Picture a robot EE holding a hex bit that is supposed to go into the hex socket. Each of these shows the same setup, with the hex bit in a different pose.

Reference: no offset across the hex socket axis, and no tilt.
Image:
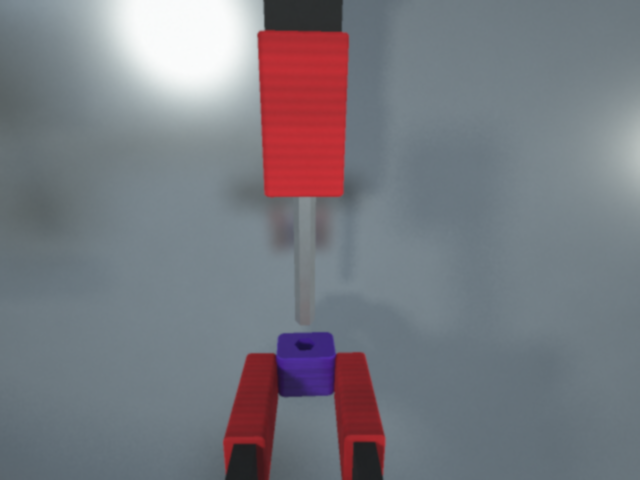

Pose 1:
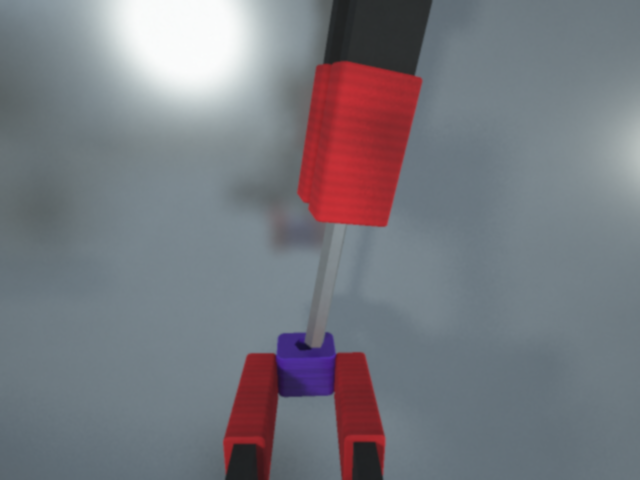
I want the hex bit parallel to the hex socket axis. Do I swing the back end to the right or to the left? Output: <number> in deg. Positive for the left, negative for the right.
9
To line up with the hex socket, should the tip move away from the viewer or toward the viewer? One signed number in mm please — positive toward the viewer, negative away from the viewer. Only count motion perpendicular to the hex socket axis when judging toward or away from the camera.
-3
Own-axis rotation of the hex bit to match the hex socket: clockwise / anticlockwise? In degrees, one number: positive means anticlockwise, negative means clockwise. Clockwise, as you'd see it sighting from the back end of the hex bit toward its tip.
-11
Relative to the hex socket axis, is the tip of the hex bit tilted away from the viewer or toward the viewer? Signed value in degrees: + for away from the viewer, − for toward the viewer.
-2

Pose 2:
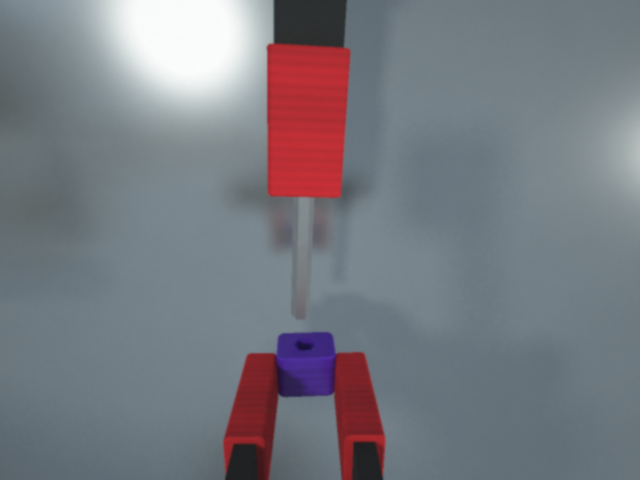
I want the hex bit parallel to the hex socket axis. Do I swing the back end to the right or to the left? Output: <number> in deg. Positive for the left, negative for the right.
2
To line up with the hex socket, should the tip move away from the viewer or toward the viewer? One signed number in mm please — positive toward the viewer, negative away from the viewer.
7
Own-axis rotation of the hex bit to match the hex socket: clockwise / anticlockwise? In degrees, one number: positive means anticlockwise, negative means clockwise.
-1
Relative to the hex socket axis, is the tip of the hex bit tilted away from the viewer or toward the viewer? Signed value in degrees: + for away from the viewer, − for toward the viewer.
-1

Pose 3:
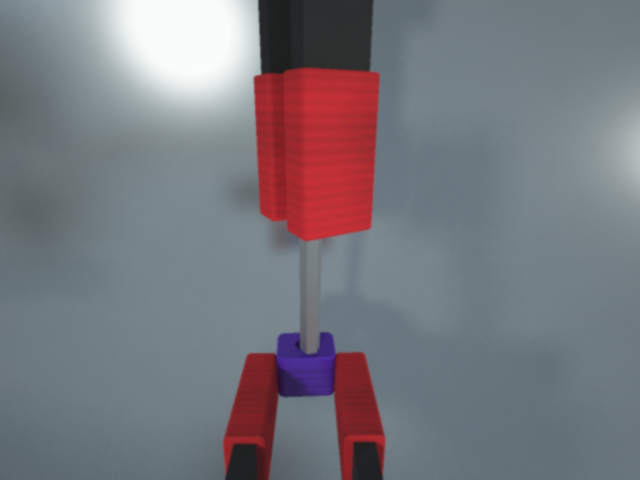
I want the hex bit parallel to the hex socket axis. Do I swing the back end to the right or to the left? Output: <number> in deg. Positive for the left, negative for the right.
0
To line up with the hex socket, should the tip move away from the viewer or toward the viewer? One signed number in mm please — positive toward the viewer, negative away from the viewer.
-4
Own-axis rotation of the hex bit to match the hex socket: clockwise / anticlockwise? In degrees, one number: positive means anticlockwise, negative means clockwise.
-8
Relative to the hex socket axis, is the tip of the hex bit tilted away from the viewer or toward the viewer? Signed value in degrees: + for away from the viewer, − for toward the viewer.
3

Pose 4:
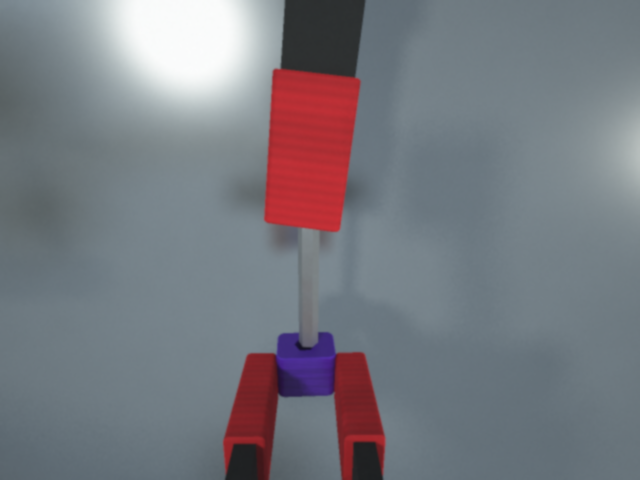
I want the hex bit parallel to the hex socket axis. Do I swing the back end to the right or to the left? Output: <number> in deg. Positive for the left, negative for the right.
0
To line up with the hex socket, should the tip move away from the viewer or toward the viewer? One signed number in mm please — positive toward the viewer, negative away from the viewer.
0
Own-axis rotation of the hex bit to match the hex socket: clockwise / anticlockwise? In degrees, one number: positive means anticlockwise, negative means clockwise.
9
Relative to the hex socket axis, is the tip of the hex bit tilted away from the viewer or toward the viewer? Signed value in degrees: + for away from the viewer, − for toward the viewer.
0

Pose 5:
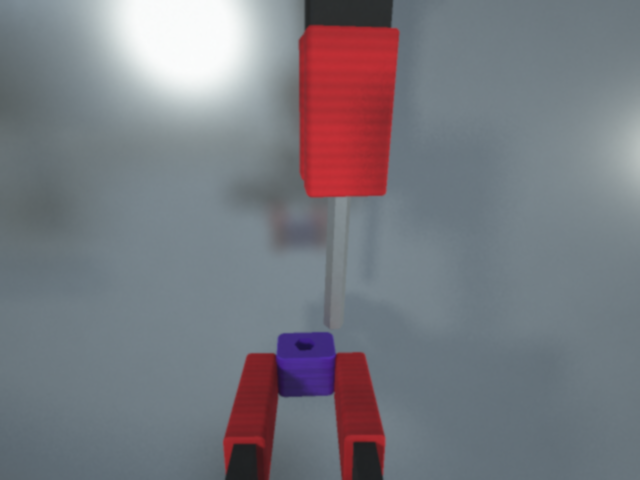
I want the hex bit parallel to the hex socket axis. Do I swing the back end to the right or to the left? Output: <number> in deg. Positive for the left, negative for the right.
1
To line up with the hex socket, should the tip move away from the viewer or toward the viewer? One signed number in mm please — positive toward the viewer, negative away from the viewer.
-3
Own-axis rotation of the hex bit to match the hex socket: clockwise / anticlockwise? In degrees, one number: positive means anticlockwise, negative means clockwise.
-4
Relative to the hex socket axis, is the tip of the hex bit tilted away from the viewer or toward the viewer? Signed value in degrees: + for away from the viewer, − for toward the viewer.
-1

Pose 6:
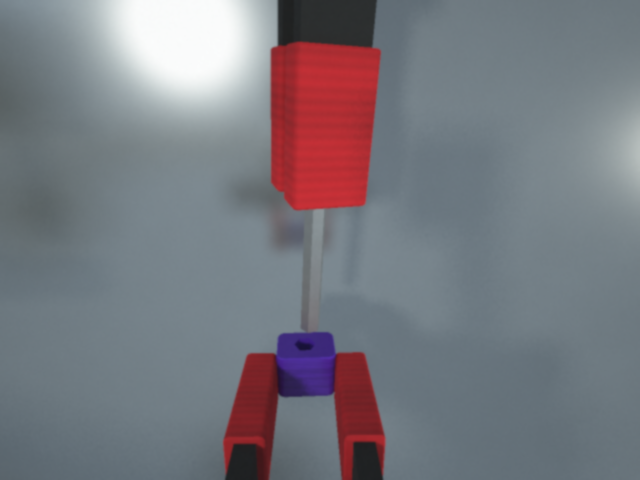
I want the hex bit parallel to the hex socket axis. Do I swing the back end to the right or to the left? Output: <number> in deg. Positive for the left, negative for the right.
2
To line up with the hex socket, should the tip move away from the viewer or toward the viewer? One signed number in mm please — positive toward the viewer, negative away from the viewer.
-1
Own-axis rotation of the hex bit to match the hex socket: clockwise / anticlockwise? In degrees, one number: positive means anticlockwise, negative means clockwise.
-16
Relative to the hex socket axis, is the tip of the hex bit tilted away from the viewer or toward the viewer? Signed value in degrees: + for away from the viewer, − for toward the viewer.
1

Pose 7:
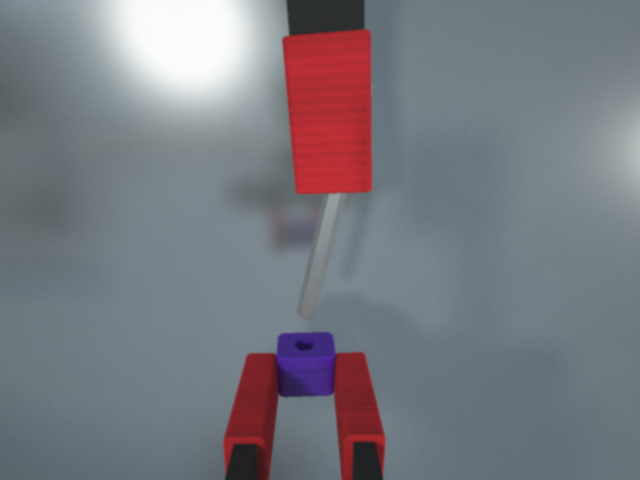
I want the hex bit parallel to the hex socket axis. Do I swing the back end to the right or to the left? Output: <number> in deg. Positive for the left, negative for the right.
12
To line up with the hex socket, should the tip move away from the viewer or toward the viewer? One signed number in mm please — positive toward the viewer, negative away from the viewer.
2
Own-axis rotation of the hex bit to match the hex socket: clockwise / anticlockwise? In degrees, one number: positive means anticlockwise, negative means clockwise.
10
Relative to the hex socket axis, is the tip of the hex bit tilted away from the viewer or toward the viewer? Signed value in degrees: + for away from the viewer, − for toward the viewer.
-1
